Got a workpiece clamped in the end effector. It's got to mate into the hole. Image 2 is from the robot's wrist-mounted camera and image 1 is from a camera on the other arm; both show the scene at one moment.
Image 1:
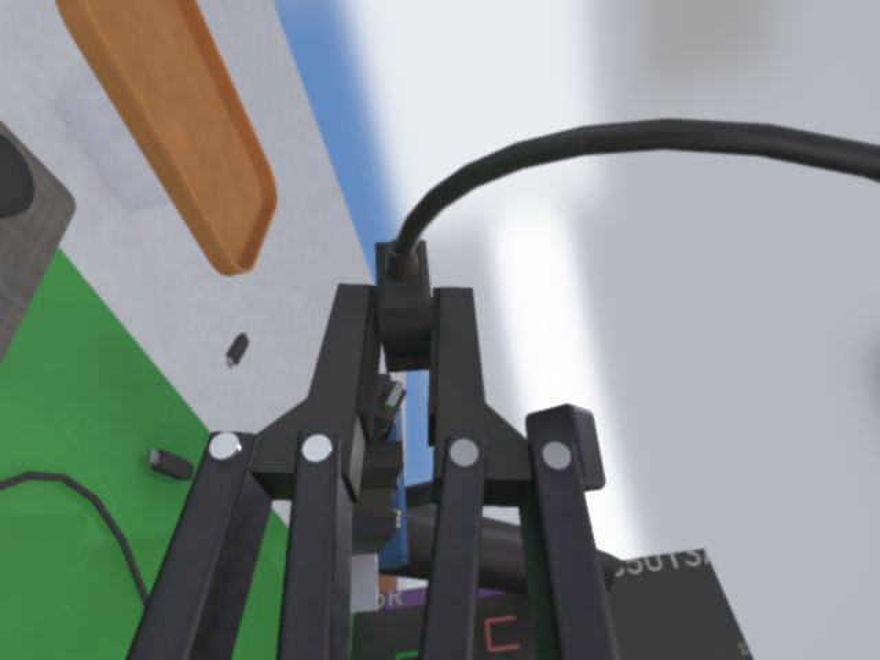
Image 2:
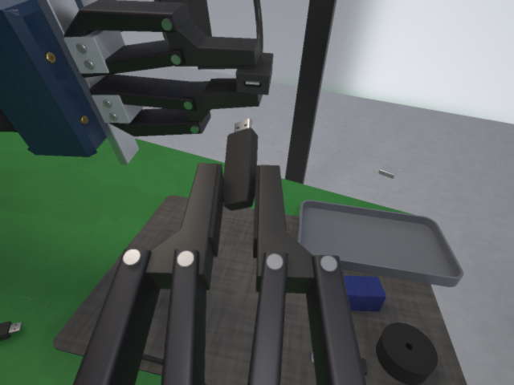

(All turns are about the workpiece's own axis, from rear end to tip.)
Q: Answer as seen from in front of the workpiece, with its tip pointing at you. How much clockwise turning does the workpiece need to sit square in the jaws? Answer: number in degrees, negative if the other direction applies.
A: -28
